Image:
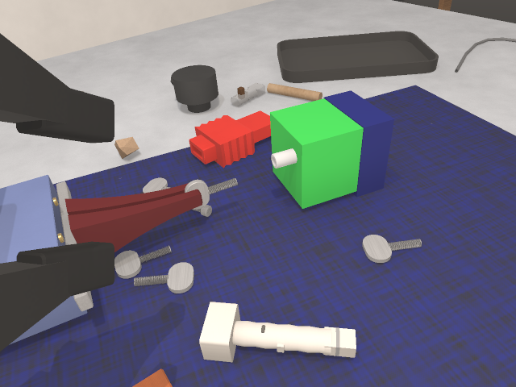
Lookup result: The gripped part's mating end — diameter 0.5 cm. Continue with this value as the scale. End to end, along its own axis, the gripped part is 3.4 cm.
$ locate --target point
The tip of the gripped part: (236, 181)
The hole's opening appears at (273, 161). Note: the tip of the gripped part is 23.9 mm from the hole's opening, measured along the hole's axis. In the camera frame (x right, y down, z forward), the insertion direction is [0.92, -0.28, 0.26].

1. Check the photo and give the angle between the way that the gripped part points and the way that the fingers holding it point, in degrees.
0.0
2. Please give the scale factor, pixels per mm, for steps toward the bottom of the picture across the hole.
1.6
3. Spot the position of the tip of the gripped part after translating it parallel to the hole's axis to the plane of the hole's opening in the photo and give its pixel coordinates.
(269, 171)
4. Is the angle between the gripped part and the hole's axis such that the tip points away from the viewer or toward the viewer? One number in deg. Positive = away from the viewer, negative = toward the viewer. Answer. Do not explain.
+3.2
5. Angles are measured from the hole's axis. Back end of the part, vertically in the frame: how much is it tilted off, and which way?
2.6°, down
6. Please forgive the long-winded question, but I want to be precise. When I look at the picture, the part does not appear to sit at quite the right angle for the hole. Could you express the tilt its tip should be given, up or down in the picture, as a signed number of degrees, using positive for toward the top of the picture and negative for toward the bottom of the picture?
-2.6°
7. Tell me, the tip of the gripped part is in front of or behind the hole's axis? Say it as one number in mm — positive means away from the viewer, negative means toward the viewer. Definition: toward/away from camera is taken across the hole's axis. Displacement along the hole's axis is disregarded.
+14
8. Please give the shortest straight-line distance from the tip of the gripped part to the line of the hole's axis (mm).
15
